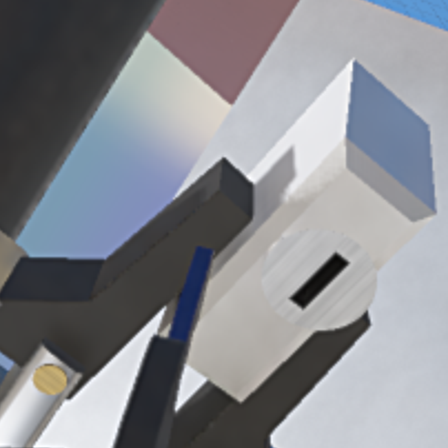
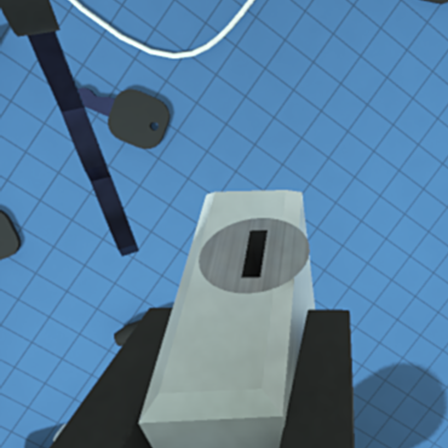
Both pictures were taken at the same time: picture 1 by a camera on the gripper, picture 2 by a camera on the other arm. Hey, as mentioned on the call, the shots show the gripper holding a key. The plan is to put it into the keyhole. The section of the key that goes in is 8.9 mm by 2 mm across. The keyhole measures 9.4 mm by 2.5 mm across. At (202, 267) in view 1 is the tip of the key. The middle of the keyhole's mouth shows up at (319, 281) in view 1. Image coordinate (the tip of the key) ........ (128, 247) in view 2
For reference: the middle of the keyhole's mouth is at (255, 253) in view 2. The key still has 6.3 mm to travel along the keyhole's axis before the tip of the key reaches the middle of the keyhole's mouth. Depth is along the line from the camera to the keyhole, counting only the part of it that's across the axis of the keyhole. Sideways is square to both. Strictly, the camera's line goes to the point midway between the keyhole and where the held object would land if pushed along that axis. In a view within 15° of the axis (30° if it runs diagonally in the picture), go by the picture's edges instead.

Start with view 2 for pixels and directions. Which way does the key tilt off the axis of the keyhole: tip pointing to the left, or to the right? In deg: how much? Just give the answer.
1° left
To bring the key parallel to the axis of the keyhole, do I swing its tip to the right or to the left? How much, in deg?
1° right
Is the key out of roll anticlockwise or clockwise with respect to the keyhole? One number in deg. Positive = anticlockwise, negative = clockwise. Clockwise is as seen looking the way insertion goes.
27
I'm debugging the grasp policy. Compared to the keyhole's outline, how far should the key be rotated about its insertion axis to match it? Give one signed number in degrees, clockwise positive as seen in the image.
27°
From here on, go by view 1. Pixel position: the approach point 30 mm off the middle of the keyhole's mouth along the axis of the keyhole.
(301, 425)
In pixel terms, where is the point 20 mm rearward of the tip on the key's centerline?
(173, 362)
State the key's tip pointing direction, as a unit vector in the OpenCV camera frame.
[0.01, -0.55, 0.84]
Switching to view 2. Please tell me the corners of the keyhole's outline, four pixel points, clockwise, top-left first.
(249, 230), (267, 230), (260, 277), (241, 278)
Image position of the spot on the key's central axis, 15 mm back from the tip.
(85, 140)
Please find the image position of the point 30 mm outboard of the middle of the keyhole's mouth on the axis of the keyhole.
(210, 35)
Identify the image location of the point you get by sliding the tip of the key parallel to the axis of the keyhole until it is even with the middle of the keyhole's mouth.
(143, 283)
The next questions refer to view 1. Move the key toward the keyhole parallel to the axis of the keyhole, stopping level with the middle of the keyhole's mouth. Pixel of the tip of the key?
(210, 242)
